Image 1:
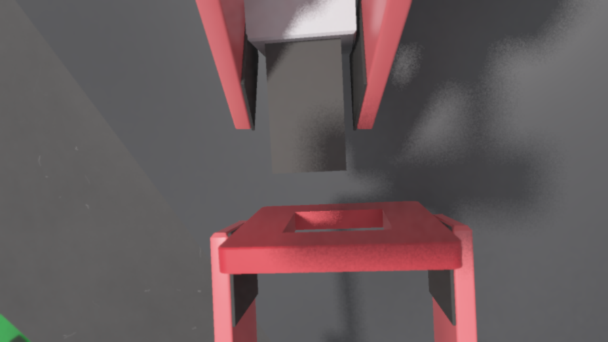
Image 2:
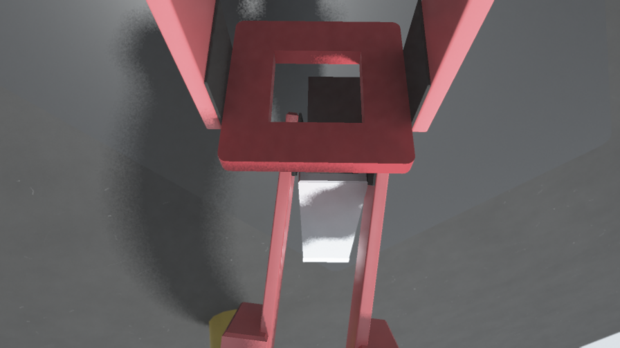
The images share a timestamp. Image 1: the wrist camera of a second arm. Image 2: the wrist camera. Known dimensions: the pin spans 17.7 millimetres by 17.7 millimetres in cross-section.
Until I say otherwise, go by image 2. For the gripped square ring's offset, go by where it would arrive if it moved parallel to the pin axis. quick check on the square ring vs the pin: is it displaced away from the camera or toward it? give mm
toward the camera, 8.8 mm
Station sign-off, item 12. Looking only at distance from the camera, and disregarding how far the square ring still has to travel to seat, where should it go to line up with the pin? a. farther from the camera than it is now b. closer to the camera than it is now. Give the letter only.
a
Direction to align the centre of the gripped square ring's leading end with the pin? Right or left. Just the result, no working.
right
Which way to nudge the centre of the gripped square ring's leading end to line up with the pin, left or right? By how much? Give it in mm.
right, 5.8 mm
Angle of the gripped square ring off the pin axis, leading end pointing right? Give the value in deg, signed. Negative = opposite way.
0
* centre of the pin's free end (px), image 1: (312,169)
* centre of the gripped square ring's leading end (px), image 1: (337,219)
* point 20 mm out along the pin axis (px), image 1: (315,244)
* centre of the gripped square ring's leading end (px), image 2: (316,97)
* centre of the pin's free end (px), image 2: (337,99)
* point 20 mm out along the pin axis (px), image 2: (341,50)
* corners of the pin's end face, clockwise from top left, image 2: (308,76), (365,77), (368,124), (307,123)
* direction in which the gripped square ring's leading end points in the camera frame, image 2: [0.01, 0.47, 0.88]
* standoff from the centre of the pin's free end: 11.7 mm
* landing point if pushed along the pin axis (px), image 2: (316,122)
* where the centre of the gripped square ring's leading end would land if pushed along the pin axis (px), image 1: (335,170)
